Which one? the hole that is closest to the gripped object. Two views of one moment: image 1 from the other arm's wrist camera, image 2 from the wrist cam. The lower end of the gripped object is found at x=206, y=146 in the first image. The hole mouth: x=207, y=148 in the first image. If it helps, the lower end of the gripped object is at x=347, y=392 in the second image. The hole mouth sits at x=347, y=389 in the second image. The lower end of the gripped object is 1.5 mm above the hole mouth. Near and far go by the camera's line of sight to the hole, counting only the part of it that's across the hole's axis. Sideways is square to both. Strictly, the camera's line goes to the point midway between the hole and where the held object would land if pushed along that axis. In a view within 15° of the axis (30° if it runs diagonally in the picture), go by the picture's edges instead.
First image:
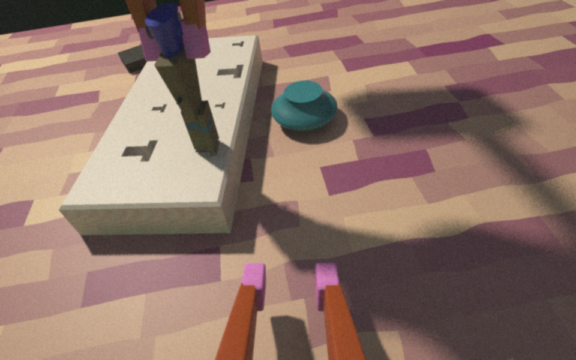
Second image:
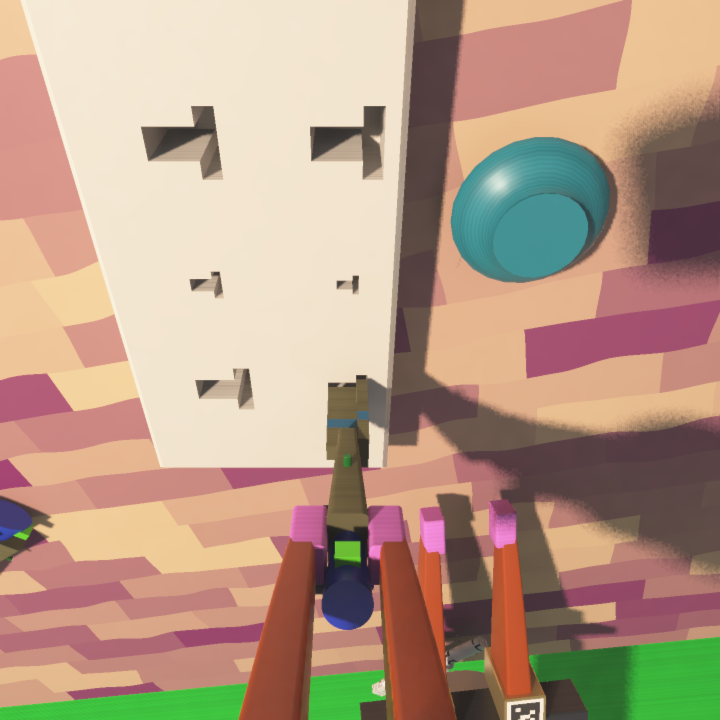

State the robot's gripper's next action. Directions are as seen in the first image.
It's lined up and straight, so guide it straight in.
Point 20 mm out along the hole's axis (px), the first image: x=197, y=117
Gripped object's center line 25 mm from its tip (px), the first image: x=193, y=106
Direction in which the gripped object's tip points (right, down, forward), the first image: [0.09, 0.68, 0.72]
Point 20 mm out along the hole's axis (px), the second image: x=347, y=437
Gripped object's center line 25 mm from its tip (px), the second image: x=347, y=455
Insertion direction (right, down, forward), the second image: [0.00, -0.65, 0.76]
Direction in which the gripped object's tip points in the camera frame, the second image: [0.00, -0.65, 0.76]
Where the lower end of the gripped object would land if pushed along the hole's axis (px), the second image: x=347, y=389
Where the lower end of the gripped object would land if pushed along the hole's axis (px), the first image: x=207, y=148
